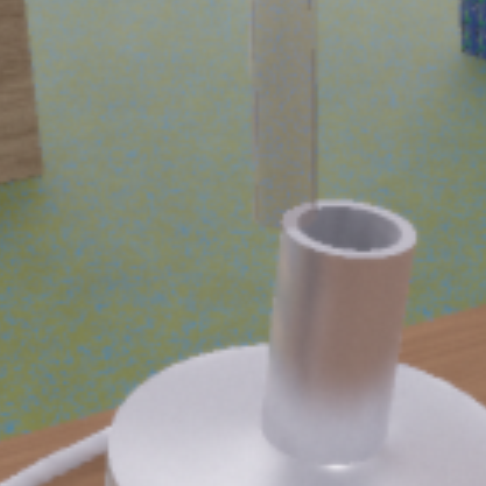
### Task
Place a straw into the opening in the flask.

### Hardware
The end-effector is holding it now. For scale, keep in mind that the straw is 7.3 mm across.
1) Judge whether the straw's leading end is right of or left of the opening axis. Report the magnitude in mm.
left, 8 mm
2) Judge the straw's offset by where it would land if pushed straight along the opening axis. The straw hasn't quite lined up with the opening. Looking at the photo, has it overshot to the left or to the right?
It has overshot to the left.
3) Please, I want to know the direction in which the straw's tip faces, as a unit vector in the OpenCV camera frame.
[0.01, 0.95, 0.31]
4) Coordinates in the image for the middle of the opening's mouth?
(349, 227)
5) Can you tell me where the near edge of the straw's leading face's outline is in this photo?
(282, 229)
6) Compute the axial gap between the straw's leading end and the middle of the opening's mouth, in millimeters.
11 mm
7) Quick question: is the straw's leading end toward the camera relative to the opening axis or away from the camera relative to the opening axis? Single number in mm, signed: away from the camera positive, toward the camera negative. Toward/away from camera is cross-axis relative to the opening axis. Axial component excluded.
-24
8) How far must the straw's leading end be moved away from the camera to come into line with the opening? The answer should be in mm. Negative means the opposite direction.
24
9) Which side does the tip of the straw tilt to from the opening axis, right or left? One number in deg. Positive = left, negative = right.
-7
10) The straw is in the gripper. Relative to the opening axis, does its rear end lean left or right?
left
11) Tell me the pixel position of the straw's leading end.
(285, 217)
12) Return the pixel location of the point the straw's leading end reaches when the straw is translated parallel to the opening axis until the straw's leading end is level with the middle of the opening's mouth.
(275, 300)
